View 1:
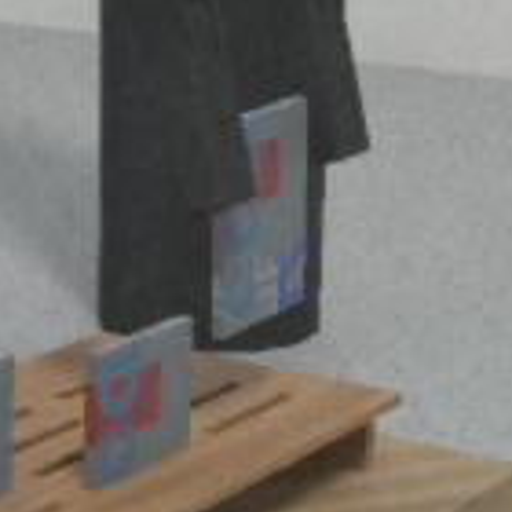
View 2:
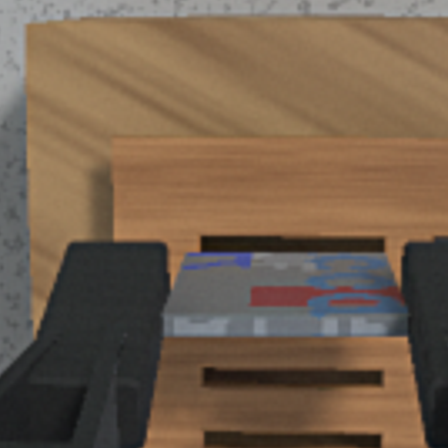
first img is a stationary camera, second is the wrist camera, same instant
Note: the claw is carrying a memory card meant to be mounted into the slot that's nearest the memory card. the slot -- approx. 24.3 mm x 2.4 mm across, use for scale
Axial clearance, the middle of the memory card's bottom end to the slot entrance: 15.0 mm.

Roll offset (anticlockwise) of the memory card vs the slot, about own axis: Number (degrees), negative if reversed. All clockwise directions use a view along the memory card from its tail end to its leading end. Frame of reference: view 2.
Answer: 0
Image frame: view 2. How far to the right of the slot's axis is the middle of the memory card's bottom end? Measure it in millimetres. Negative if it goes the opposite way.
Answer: -0.1
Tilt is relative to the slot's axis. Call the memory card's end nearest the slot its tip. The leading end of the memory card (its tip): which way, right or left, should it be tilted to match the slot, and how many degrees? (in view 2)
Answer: Right, 3°
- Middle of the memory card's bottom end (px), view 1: [258, 318]
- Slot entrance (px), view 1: [248, 412]
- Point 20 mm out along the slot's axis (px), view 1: [253, 285]
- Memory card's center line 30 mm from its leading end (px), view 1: [261, 123]
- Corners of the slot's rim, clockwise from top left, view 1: [199, 430], [280, 391], [294, 394], [214, 433]
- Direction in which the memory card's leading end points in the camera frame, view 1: [0.03, 0.96, 0.28]
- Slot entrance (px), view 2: [291, 246]
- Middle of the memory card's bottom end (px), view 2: [285, 260]
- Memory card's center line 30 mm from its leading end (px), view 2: [285, 321]
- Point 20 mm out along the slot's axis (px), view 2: [284, 278]
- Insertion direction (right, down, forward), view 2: [0.05, -0.13, 0.99]
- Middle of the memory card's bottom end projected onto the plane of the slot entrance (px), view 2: [291, 237]
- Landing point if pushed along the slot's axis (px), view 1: [255, 413]
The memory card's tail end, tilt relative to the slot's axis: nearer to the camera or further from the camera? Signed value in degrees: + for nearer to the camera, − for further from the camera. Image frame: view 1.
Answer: 2
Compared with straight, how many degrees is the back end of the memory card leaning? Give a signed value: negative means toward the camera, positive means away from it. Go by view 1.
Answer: -2°
